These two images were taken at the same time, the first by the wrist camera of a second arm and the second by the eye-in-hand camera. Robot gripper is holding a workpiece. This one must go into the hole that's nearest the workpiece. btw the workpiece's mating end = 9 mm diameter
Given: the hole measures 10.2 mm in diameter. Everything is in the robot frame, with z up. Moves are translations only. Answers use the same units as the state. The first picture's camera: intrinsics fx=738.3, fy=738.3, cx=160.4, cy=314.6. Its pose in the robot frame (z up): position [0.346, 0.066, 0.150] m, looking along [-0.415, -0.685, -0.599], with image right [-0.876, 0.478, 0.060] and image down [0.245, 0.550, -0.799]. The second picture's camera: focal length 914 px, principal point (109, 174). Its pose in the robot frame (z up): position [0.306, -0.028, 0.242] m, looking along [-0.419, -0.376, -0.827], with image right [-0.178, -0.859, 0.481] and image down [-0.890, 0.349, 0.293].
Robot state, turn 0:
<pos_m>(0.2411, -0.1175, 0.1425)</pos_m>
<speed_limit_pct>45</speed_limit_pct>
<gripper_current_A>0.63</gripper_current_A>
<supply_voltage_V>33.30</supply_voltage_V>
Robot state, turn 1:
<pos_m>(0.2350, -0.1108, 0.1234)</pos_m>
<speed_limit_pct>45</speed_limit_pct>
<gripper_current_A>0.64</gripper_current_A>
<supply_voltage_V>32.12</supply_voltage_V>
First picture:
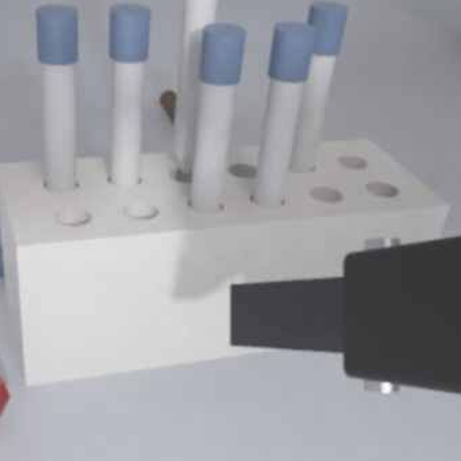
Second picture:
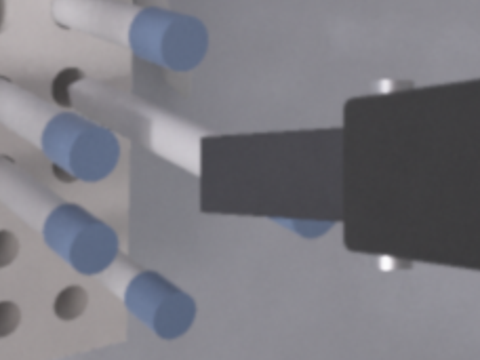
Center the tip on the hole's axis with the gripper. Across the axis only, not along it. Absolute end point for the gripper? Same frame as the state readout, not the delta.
(0.2350, -0.1108, 0.1234)
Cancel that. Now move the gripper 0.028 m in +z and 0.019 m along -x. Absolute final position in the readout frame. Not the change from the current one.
(0.2160, -0.1108, 0.1514)
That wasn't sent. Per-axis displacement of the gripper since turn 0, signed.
(-0.0061, 0.0067, -0.0191)
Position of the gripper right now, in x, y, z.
(0.2350, -0.1108, 0.1234)
